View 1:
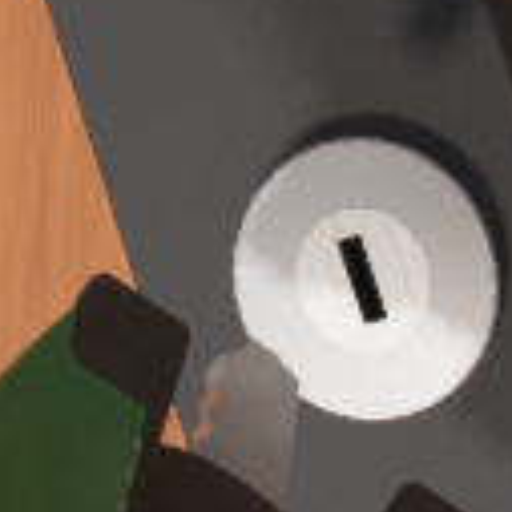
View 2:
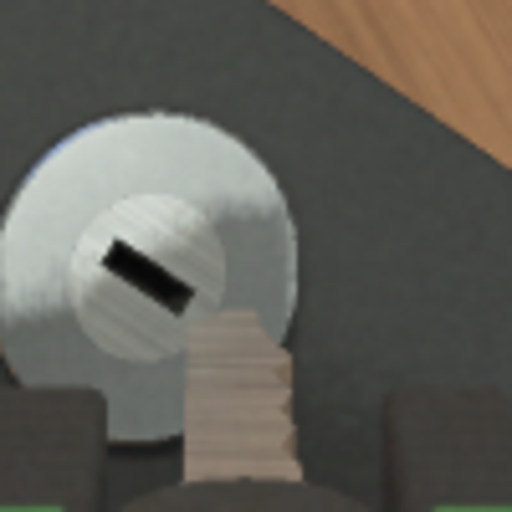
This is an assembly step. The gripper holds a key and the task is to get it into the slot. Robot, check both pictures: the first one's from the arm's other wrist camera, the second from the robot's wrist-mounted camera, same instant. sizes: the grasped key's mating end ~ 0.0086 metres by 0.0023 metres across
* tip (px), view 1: (255, 354)
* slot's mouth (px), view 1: (362, 279)
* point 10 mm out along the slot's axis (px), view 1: (333, 303)
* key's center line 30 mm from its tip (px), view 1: (231, 487)
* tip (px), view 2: (240, 324)
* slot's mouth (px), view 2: (148, 277)
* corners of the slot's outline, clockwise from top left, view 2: (116, 236), (196, 290), (179, 317), (99, 263)
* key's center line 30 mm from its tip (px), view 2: (244, 488)
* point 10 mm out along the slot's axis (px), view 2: (174, 304)
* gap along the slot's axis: 25.9 mm
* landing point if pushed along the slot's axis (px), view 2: (165, 251)
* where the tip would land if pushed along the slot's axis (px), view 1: (339, 286)
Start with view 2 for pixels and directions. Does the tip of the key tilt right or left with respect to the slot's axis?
right
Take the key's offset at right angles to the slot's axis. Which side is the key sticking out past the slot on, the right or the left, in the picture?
right
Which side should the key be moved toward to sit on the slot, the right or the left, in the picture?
left
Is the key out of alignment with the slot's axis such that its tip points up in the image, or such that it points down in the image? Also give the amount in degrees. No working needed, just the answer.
up, 7°
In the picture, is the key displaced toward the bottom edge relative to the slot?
No
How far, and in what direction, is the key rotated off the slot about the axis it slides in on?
35 degrees counterclockwise
